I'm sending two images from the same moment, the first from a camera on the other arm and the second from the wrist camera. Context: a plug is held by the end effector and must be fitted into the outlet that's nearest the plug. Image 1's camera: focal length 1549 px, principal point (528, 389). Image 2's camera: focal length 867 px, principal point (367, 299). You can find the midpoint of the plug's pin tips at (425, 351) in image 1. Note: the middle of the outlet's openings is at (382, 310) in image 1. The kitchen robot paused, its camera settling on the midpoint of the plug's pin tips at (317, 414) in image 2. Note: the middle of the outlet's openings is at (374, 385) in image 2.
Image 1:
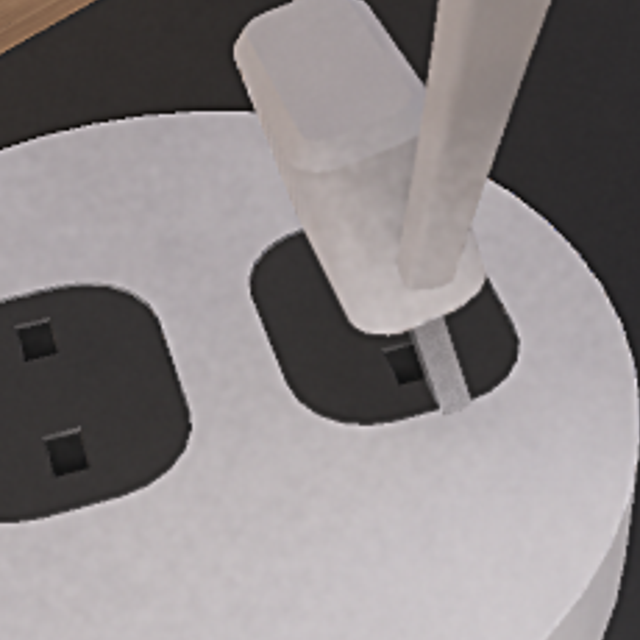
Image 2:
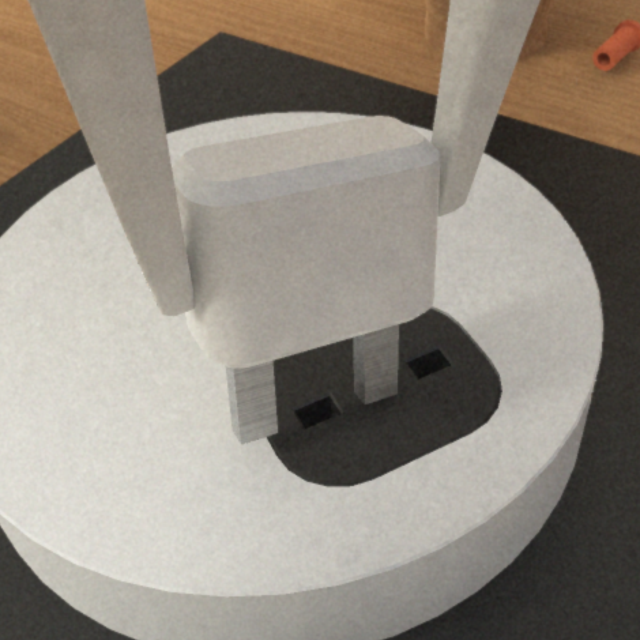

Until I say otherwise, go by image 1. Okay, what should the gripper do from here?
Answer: Tilt the plug's rear end 13° right and 4° closer to the camera, pivoting on its tip. Move the plug 5.8 mm left and 10.8 mm farther from the camera. Then push it straight in.
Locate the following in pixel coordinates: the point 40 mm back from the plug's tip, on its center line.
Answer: (341, 111)
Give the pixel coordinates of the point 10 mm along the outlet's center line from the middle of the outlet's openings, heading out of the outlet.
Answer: (379, 258)
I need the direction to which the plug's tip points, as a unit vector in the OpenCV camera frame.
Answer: [0.21, 0.70, 0.68]
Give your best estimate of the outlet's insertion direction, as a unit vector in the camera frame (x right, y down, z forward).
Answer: [-0.03, 0.68, 0.73]
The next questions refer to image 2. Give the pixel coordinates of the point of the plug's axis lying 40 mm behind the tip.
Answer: (308, 193)
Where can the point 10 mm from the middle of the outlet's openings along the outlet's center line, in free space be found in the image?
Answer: (372, 347)
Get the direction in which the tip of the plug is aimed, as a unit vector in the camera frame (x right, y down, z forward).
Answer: [0.00, 0.85, 0.52]
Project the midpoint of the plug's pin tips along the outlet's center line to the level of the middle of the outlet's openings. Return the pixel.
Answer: (318, 422)
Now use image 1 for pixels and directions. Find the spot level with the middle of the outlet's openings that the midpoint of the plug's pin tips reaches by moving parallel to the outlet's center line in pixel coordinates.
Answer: (425, 363)
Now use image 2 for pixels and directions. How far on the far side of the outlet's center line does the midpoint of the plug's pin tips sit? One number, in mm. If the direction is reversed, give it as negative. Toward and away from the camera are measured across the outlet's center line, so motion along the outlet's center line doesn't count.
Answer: -6.9
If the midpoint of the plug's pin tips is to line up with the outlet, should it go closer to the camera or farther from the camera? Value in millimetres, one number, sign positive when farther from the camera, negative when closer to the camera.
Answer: 6.9
